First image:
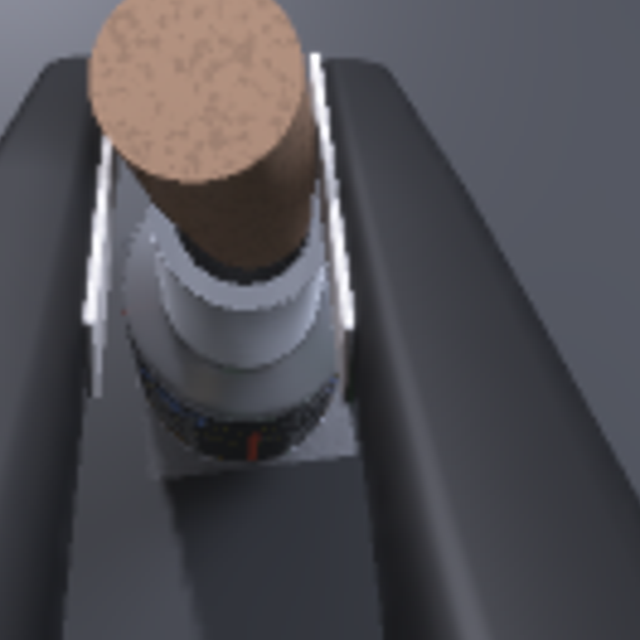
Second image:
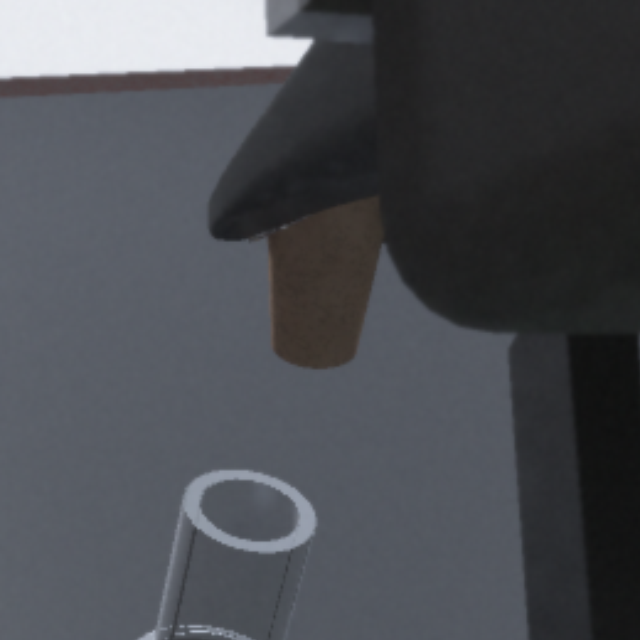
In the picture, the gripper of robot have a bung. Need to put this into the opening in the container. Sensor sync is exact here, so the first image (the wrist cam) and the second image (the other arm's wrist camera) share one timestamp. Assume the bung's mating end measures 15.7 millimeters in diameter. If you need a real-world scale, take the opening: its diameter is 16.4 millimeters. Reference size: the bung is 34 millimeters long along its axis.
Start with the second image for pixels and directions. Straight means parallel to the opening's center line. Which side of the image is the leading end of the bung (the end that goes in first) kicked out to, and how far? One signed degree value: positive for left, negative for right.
-7°
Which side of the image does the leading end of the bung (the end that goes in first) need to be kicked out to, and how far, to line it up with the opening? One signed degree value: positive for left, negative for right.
7°
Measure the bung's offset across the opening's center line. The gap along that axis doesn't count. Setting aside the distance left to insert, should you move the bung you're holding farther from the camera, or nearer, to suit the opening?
Farther
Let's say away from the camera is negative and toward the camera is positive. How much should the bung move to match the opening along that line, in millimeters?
-7.6 mm
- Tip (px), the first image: (248, 200)
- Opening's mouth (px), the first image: (242, 211)
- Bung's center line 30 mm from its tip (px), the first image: (202, 91)
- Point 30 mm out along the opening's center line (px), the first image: (245, 131)
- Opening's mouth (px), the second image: (249, 509)
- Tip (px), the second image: (314, 345)
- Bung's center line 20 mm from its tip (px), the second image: (326, 220)
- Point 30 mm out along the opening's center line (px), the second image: (287, 350)
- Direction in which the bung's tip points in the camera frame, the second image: [-0.03, 0.82, 0.57]
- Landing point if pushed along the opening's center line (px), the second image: (265, 542)
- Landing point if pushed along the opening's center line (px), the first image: (243, 287)
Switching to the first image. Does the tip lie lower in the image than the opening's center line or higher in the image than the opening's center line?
Lower
